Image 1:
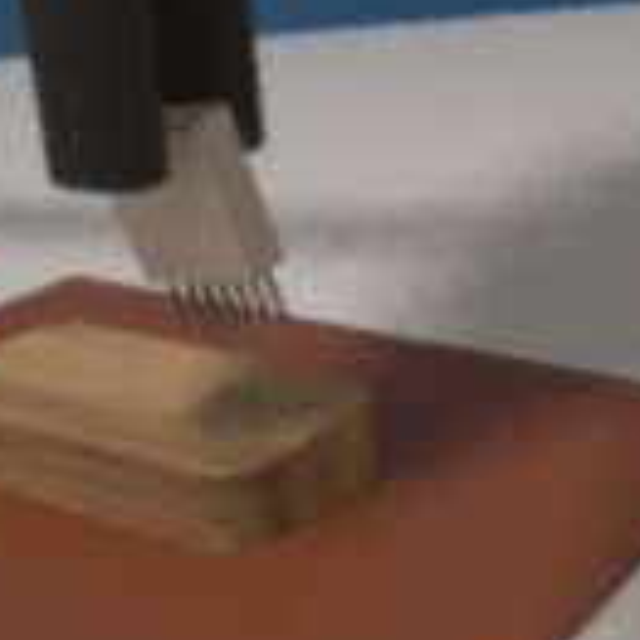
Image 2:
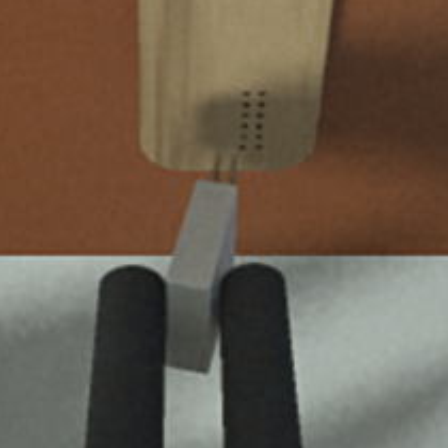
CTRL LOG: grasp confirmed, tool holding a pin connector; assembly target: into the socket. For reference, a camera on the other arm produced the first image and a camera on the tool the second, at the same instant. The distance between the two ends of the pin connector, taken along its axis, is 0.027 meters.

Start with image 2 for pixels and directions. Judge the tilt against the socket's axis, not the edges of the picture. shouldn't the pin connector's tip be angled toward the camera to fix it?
yes
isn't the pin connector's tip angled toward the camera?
no
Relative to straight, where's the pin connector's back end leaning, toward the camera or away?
It's leaning toward the camera.
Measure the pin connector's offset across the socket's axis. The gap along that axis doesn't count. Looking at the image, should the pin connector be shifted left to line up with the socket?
No
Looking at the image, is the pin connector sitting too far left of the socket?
Yes
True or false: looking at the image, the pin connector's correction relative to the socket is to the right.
True
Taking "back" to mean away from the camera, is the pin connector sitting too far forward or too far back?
too far back
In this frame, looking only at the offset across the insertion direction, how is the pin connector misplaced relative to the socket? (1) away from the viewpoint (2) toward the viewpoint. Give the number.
1
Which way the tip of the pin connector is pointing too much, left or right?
It points too much to the right.
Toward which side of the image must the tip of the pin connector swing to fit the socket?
Left
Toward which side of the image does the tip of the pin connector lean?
Right
